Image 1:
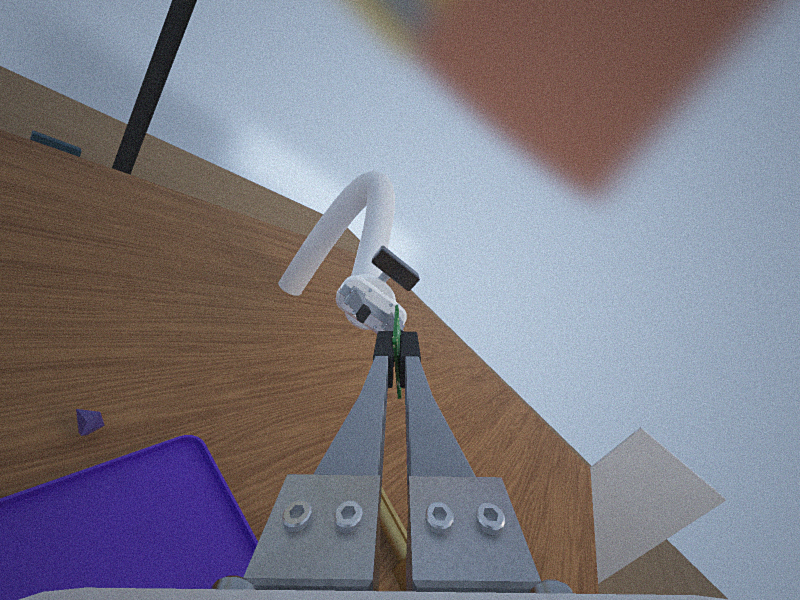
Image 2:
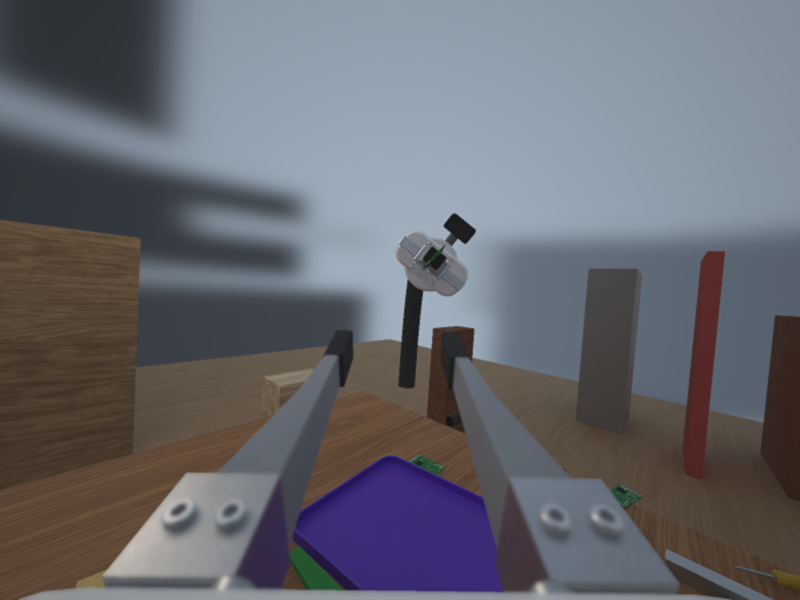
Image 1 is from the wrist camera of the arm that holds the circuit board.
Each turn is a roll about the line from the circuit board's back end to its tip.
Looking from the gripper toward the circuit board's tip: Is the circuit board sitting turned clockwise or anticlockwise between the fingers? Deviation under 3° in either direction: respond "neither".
Anticlockwise

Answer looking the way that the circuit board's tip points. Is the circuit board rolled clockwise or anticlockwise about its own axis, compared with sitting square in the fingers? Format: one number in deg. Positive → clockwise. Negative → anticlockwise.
-6

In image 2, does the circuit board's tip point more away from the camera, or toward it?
Toward

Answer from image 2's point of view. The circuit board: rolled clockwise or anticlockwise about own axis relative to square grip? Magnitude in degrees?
Clockwise, 6°

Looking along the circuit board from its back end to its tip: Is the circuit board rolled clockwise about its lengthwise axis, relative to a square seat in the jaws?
No
